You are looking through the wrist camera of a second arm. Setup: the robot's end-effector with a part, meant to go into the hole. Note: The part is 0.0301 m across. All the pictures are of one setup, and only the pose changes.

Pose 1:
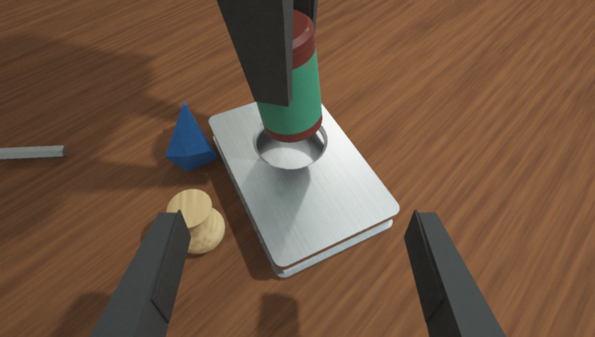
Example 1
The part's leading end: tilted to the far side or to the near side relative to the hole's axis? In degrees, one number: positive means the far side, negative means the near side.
-1
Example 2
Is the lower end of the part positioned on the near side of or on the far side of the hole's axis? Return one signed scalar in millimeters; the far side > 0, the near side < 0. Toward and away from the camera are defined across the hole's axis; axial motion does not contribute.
-2.8

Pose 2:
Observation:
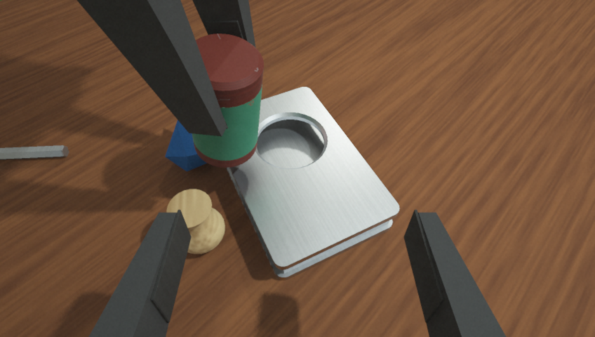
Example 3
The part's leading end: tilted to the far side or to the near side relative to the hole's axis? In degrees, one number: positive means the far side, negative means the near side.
+4
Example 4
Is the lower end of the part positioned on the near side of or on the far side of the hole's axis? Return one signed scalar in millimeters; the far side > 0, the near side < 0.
-10.3

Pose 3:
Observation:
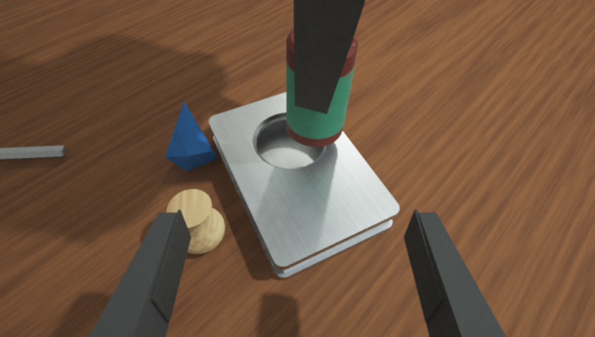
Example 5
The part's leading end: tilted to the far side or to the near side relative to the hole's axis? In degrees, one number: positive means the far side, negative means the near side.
-3
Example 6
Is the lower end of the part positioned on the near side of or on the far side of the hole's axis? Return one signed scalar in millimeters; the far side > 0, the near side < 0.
+1.6

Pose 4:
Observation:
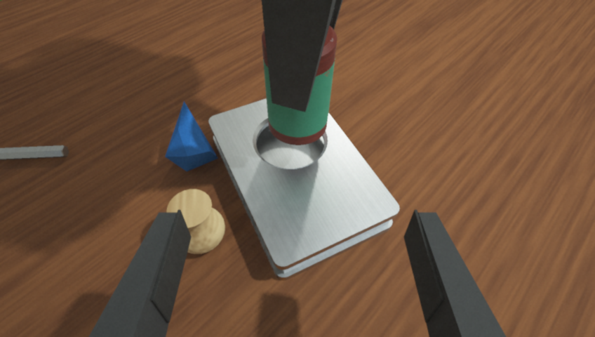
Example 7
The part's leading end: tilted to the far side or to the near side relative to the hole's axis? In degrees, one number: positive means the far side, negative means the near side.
0
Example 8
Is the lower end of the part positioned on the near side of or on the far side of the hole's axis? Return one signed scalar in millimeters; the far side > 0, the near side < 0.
-1.2

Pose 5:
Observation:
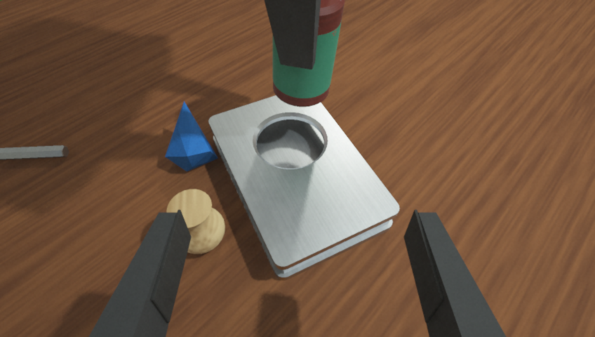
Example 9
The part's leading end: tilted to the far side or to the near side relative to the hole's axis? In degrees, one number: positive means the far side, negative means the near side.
+1
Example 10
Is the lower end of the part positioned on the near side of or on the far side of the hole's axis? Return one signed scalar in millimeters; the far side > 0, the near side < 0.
+18.3

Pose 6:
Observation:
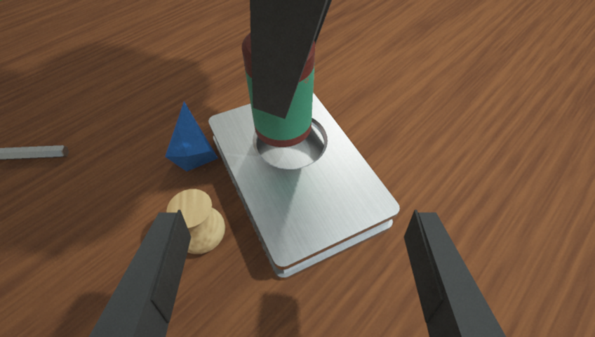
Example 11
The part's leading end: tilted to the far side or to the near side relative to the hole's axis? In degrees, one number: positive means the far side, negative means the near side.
+2
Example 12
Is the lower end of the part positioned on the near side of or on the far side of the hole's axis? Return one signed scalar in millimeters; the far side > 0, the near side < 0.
+1.3

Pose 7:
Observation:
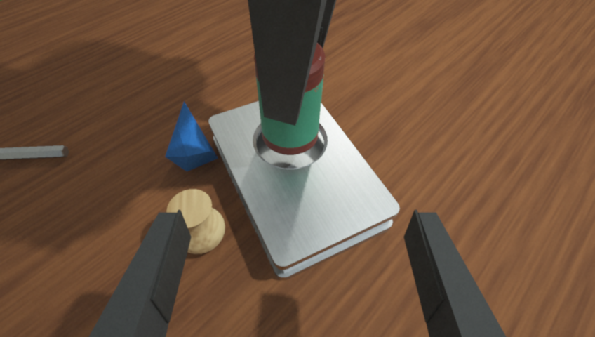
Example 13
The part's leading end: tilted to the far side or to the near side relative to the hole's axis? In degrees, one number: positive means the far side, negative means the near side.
0
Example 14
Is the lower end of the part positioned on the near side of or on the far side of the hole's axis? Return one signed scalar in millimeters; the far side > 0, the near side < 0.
0.0

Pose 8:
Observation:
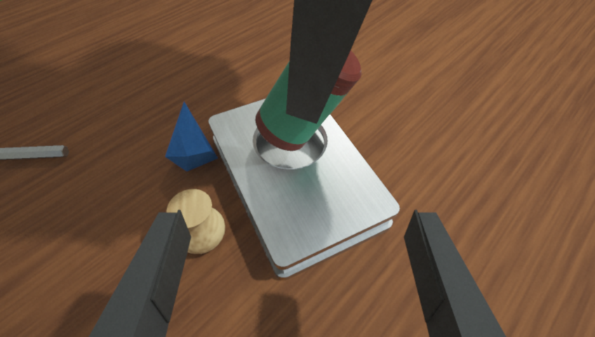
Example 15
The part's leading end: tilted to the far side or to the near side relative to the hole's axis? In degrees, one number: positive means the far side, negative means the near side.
-3
